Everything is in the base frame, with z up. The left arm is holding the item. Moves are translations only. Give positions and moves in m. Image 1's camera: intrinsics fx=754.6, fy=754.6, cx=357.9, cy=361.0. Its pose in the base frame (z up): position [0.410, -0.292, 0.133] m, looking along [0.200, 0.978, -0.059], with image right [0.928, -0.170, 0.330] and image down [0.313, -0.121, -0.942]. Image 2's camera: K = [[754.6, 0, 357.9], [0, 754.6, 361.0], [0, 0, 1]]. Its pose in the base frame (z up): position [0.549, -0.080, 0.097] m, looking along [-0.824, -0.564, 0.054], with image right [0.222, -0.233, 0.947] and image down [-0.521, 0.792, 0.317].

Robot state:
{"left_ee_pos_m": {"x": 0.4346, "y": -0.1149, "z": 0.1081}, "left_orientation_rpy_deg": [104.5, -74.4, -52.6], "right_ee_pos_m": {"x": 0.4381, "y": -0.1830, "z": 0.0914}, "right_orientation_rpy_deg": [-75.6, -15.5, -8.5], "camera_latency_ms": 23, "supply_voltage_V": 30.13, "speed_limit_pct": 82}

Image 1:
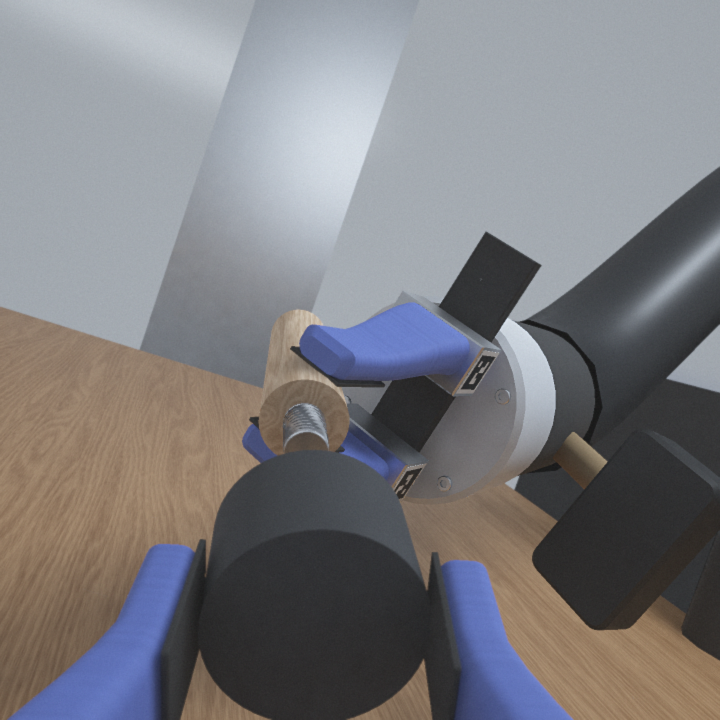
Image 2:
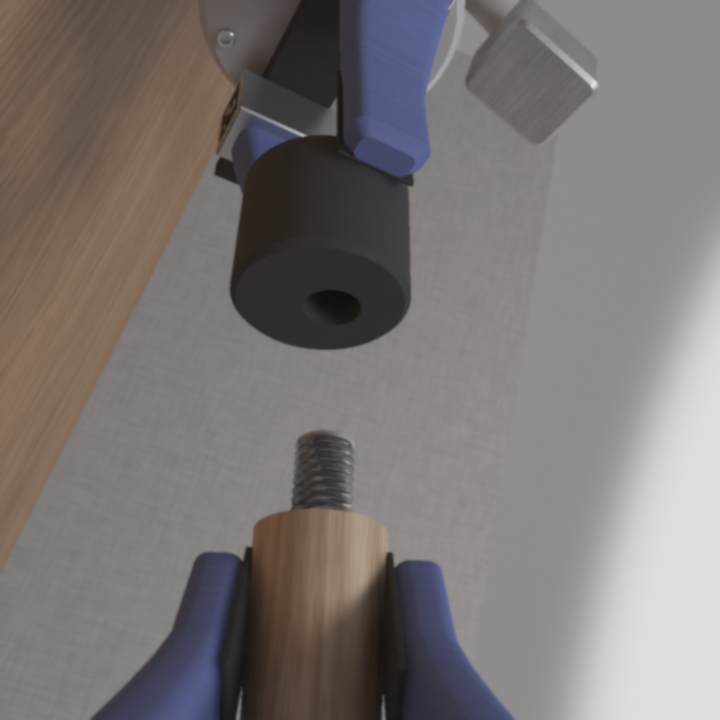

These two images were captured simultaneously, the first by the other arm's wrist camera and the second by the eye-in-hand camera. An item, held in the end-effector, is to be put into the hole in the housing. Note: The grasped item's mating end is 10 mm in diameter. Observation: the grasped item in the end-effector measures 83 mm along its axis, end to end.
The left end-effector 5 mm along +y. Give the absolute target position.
{"x": 0.4346, "y": -0.1099, "z": 0.1081}
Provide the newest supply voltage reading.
30.13 V
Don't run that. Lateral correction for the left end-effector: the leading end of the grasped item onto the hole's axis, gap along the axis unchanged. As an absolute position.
{"x": 0.4345, "y": -0.1149, "z": 0.1081}
